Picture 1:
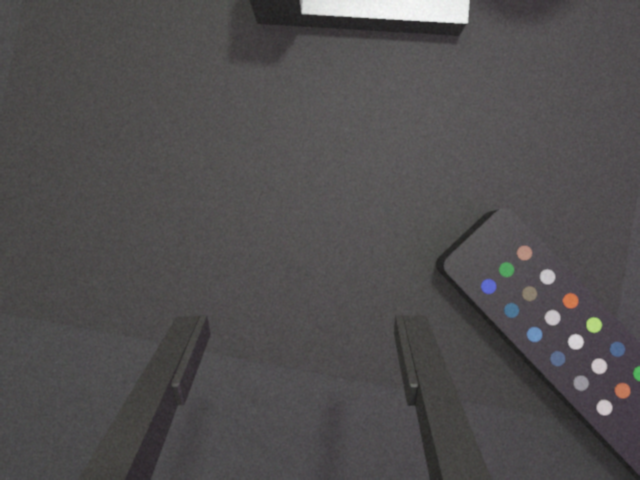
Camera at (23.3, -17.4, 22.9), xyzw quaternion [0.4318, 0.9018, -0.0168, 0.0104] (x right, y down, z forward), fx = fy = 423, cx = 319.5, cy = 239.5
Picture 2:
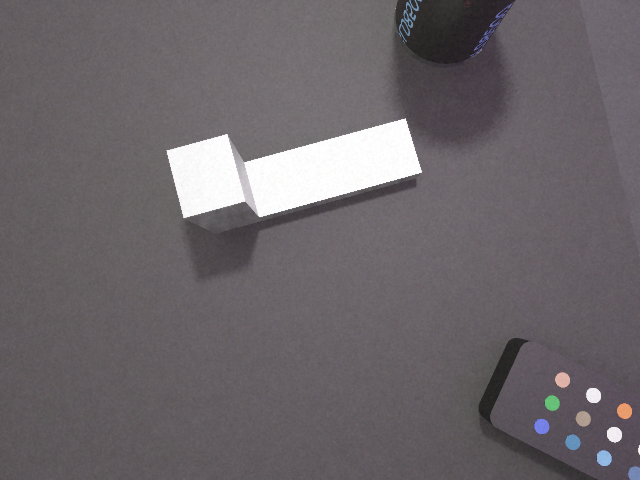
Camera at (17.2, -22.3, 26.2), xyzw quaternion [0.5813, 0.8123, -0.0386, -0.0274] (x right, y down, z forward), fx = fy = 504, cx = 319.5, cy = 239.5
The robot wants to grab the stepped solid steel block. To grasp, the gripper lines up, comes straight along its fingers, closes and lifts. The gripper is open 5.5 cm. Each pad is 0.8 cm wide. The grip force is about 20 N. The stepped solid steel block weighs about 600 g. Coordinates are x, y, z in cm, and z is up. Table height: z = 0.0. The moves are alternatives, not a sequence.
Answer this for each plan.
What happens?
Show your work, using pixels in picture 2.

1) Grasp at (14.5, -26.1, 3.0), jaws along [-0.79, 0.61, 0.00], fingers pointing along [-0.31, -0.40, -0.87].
Open fingertips: (211, 238) and (310, 173)
Their height above the table: 3.0 cm
Way in: clear.
The fingers overlap it by 0.8 cm from their tips.
They only catch its edge, so the first finger pushes it aside.
Answer: A finger catches its edge, and pushes it aside.

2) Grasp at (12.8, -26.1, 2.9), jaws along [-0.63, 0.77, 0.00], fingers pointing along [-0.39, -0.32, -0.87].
Open fingertips: (218, 193) and (328, 153)
Their height above the table: 2.9 cm
Way in: a finger hits the stepped solid steel block at (213, 210).
Answer: A finger hits the stepped solid steel block on the way in.

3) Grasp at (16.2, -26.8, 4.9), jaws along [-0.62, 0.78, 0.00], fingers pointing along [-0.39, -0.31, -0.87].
Open fingertips: (166, 252) and (288, 208)
Their height above the table: 4.9 cm
Way in: clear.
Between the pads: nothing. They close 0.5 cm to the side of it.
Answer: The fingers miss it, and close on air.

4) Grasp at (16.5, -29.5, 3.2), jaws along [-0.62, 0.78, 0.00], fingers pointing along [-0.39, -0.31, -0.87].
Open fingertips: (119, 242) and (232, 201)
Their height above the table: 3.2 cm
Way in: a finger hits the stepped solid steel block at (247, 203).
Answer: A finger hits the stepped solid steel block on the way in.

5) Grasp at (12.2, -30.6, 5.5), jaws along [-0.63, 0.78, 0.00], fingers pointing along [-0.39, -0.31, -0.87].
Open fingertips: (110, 132) and (234, 89)
Their height above the table: 5.5 cm
Way in: clear.
Between the pads: nothing. They close 0.9 cm to the side of it.
Answer: The fingers miss it, and close on air.
